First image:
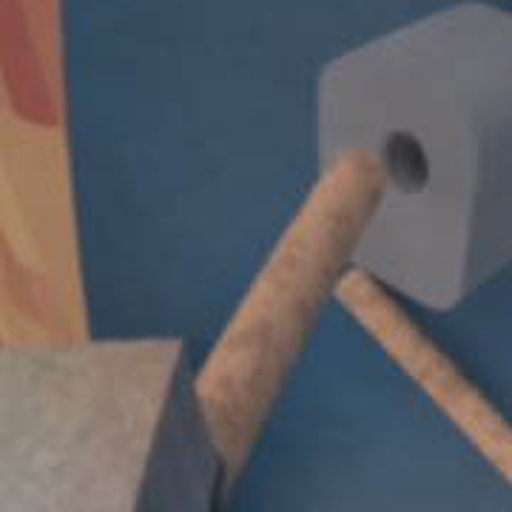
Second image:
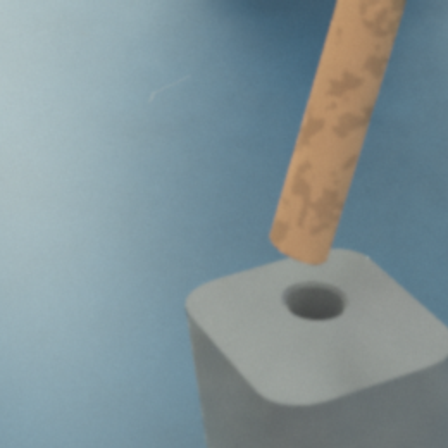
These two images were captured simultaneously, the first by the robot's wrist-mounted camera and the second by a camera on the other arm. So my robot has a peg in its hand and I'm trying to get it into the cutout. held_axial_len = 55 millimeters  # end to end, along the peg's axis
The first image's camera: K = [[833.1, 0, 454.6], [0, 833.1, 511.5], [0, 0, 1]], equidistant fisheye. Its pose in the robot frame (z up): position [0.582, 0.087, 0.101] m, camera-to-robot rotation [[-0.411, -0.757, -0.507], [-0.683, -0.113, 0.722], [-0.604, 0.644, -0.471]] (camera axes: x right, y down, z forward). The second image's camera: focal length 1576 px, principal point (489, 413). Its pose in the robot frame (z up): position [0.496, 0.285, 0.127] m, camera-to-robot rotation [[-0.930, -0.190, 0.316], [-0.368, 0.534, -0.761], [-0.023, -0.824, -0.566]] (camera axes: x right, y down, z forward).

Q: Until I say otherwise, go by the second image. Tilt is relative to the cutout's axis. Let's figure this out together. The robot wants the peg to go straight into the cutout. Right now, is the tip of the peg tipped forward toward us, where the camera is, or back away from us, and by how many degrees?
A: Forward toward us, 8 degrees.
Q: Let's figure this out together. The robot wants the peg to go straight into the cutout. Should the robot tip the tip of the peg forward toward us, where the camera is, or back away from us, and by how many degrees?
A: Back away from us, 8 degrees.
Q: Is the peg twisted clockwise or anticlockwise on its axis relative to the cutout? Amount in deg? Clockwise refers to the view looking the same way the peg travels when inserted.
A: Anticlockwise, 5°
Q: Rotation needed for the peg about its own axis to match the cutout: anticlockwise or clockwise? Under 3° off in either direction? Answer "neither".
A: Clockwise
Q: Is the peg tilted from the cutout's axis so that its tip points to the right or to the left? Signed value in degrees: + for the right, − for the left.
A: -21
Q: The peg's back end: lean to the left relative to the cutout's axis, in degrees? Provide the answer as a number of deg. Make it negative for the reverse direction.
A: -21
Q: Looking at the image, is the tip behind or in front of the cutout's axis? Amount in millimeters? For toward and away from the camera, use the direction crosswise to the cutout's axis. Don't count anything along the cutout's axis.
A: Behind, 0.7 mm
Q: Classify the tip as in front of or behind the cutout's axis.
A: Behind
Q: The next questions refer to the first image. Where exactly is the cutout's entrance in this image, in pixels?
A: (403, 165)
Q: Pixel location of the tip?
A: (359, 176)
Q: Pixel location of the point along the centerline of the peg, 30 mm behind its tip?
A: (237, 388)
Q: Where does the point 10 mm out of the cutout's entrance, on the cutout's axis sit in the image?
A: (339, 206)
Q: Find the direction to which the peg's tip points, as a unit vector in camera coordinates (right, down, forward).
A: [0.26, -0.82, 0.52]
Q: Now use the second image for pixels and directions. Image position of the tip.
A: (297, 250)
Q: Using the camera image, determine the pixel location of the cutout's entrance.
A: (314, 300)
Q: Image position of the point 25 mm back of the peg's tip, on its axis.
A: (364, 25)
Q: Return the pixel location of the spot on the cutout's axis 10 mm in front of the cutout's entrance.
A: (306, 218)
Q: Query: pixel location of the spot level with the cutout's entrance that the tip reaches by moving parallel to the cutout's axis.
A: (302, 298)
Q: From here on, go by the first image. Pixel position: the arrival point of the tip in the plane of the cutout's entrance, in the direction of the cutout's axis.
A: (397, 153)
